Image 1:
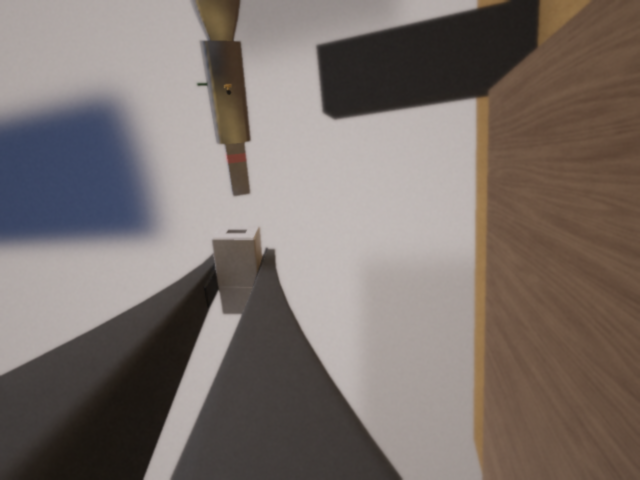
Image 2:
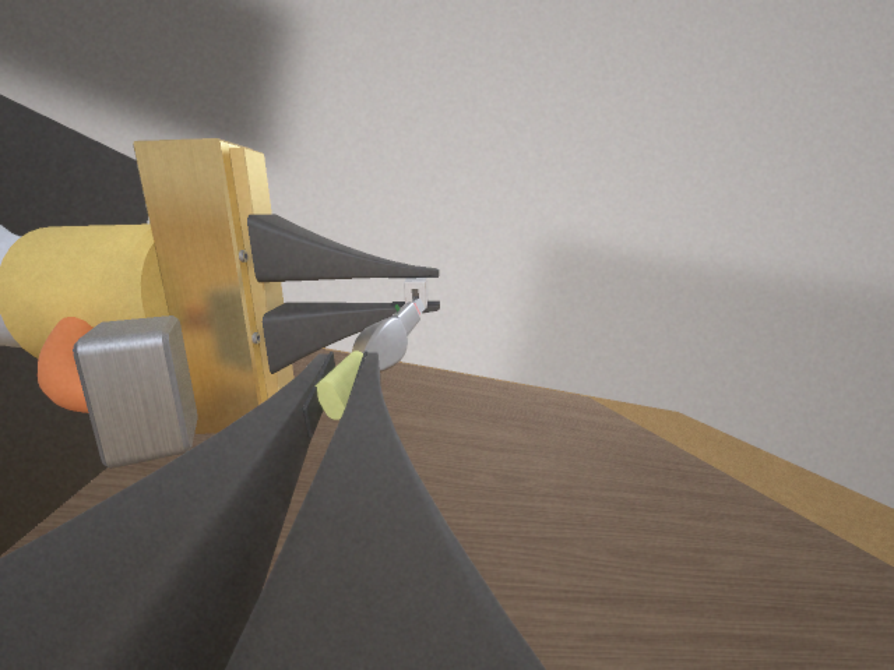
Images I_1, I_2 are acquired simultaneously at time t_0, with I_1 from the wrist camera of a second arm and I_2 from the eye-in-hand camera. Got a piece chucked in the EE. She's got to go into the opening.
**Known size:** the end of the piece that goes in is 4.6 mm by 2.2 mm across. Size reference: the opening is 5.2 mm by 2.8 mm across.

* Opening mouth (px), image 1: [236, 231]
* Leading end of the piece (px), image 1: [241, 193]
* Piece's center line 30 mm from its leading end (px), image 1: [222, 59]
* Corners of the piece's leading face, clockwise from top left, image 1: [231, 193], [248, 190], [250, 194], [233, 196]
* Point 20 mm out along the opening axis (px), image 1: [227, 154]
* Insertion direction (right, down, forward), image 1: [-0.01, 0.91, 0.41]
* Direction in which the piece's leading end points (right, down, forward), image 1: [-0.02, 0.83, 0.55]
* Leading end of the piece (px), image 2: [420, 304]
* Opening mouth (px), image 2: [415, 295]
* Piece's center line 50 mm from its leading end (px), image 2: [382, 344]
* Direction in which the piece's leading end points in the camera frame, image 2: [0.14, -0.28, 0.95]
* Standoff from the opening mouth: 9.6 mm
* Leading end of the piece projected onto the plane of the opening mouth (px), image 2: [421, 299]
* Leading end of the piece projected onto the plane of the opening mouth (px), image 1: [244, 228]
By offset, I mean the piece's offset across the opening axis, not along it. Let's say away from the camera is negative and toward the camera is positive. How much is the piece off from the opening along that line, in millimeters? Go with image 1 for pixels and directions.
-1.9 mm
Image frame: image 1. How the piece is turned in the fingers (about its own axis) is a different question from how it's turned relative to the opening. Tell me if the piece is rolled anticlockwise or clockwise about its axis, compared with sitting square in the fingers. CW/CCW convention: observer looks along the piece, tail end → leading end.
Anticlockwise
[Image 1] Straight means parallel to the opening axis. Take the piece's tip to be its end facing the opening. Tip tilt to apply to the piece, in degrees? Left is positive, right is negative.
+2°
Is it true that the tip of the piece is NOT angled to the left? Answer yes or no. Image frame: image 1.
yes
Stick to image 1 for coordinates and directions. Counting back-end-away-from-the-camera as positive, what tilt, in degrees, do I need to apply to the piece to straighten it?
9 degrees
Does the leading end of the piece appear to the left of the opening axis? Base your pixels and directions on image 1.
No
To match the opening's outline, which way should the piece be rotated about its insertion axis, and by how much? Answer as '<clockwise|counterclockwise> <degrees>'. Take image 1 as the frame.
clockwise 24
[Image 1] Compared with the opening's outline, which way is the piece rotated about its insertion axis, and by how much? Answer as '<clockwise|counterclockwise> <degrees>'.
counterclockwise 24
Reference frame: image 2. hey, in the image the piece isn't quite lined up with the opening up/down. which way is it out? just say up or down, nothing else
down
